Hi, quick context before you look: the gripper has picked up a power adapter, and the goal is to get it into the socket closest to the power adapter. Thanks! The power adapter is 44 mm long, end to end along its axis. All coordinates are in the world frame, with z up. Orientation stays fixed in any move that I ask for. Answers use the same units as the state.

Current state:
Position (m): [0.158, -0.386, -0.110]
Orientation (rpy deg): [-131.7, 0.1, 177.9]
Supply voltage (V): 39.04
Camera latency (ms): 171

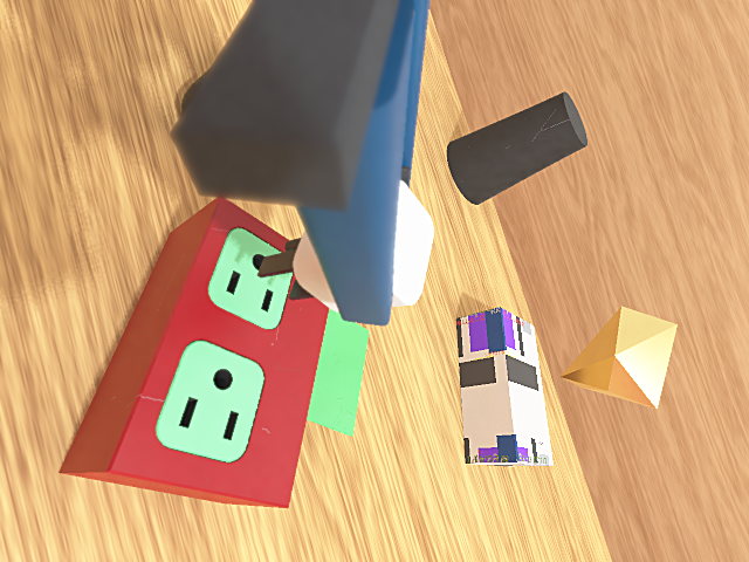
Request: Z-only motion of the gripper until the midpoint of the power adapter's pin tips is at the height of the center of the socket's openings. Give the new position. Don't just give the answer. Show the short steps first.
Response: Now at [0.158, -0.386, -0.110]
Move by [0.000, 0.000, -0.016]
x: 0.158 + 0.000 = 0.158
y: -0.386 + 0.000 = -0.386
z: -0.110 - 0.016 = -0.126
Answer: [0.158, -0.386, -0.126]
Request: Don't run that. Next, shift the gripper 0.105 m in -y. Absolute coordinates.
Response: [0.158, -0.491, -0.110]
